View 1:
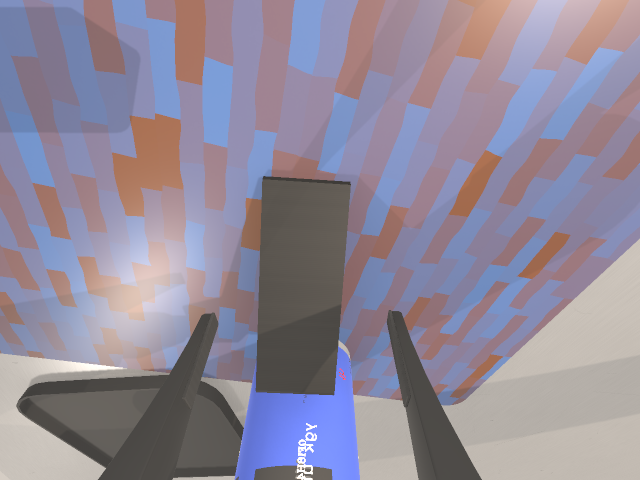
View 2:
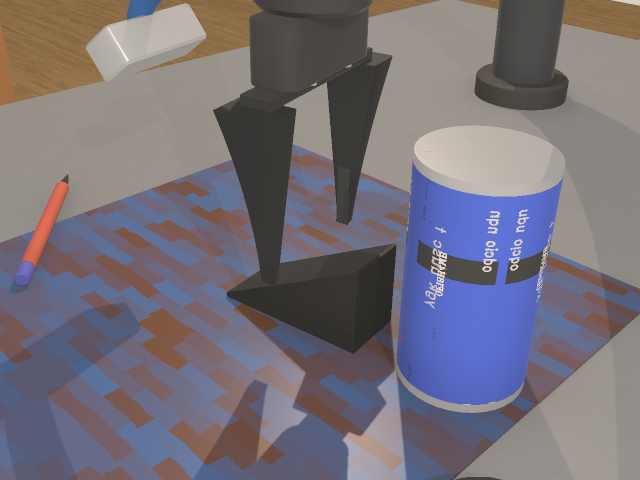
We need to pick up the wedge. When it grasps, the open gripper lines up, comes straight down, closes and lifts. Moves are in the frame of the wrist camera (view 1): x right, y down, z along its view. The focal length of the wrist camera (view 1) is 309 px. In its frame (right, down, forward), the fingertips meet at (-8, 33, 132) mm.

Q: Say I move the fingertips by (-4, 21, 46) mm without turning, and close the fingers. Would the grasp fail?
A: No
